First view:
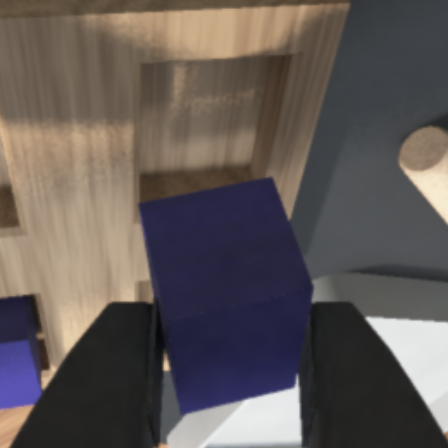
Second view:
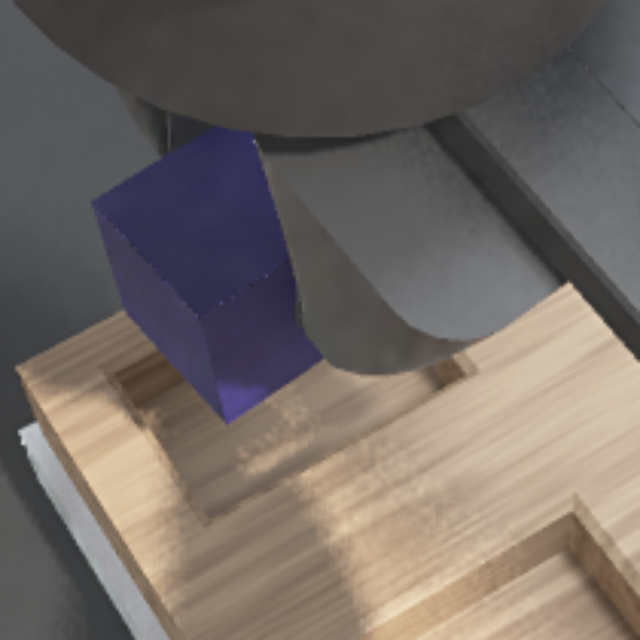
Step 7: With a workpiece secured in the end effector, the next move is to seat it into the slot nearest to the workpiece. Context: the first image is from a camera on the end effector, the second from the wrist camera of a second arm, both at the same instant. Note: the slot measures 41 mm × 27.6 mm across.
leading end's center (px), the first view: (208, 253)
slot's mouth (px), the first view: (209, 147)
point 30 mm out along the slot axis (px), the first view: (243, 269)
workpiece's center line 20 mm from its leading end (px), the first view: (236, 348)
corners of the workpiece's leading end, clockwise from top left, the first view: (137, 202), (272, 175), (263, 291), (156, 315)
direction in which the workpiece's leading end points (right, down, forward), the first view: [-0.25, -0.84, 0.49]
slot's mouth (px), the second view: (288, 369)
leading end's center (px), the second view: (290, 291)
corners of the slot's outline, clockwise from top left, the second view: (111, 368), (361, 235), (466, 369), (207, 515)
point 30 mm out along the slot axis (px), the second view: (265, 241)
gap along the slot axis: 25.6 mm
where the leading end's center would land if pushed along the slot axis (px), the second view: (307, 397)
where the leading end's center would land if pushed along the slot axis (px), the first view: (182, 149)
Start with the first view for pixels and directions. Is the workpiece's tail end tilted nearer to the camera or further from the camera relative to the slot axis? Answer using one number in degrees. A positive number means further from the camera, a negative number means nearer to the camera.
1
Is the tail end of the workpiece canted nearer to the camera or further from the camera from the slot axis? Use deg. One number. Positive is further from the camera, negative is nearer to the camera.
1
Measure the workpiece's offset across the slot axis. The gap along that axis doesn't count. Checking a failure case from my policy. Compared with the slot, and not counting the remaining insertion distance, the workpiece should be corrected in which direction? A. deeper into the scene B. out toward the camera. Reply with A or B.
A
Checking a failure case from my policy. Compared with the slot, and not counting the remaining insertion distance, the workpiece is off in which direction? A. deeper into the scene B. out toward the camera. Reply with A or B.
B
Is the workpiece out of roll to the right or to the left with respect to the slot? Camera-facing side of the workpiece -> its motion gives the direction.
left
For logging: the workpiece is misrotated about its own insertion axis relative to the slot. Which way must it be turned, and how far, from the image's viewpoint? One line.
clockwise 6 degrees
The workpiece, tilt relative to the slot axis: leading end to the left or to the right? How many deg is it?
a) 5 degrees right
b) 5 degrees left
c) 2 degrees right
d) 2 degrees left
d
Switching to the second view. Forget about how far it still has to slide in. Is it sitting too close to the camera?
Yes
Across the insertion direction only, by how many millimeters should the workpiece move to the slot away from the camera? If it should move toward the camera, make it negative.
+5.1 mm
